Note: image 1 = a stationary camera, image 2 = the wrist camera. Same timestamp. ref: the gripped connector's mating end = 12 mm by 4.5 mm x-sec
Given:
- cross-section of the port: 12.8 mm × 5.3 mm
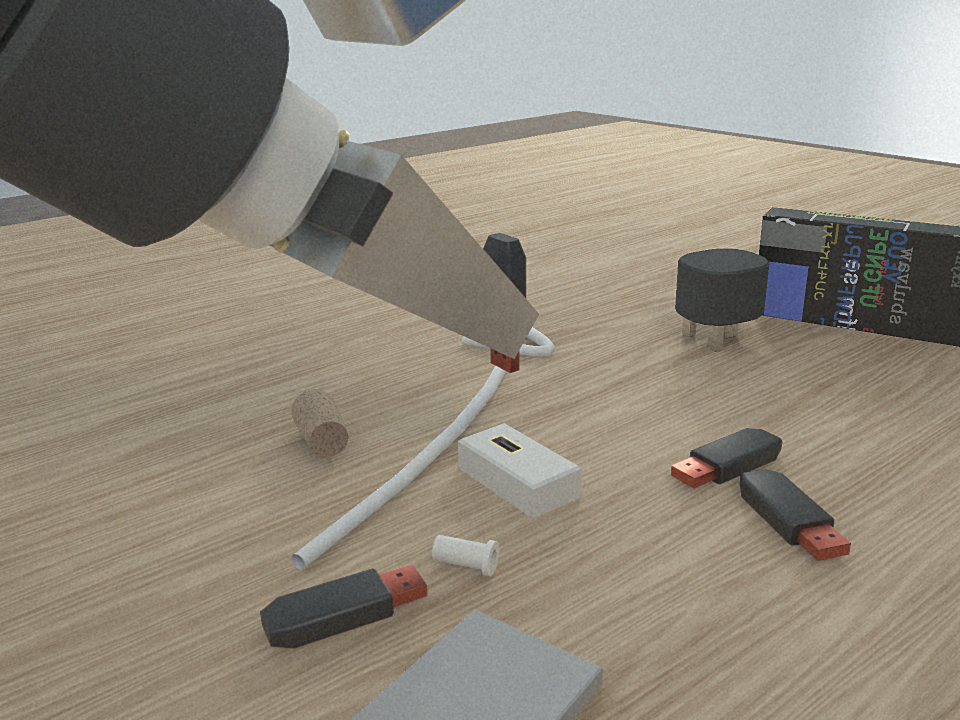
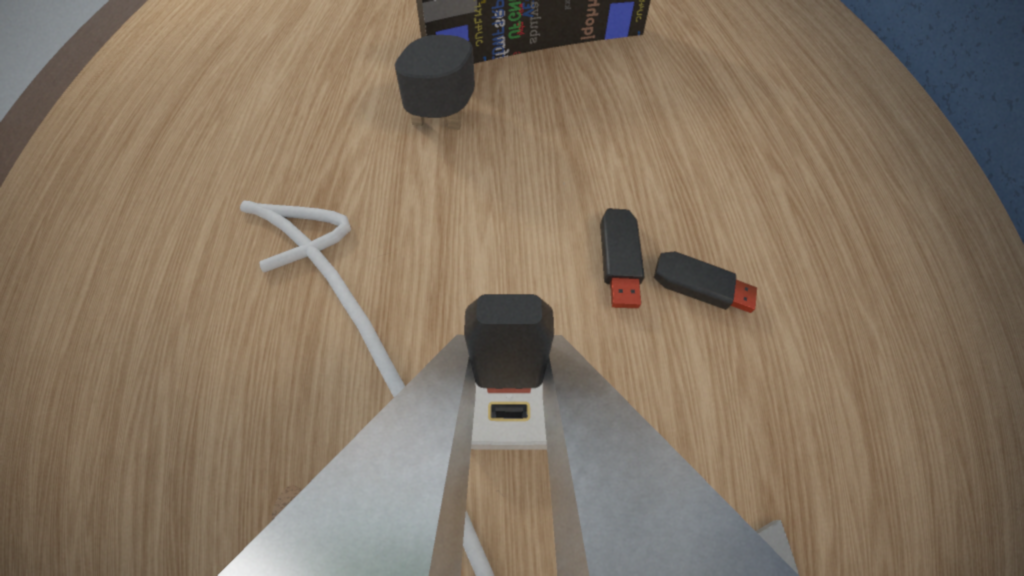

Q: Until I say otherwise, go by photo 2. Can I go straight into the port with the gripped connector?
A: Yes. It's lined up and straight, so push it straight in.
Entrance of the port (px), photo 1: (506, 444)
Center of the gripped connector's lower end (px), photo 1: (504, 367)
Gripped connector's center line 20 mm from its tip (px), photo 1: (504, 315)
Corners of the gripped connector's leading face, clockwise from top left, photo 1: (490, 363), (499, 360), (520, 370), (510, 373)
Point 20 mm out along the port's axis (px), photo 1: (505, 396)
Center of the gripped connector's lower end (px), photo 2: (509, 385)
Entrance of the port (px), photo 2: (509, 411)
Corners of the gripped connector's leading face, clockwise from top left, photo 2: (487, 378), (530, 378), (530, 393), (487, 393)
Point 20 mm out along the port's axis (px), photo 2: (509, 396)
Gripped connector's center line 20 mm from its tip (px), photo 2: (509, 362)
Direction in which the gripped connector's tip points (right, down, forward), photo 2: [-0.01, 0.48, 0.88]
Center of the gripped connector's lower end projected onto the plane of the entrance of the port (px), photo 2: (508, 411)
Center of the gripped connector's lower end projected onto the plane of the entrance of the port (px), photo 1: (505, 444)
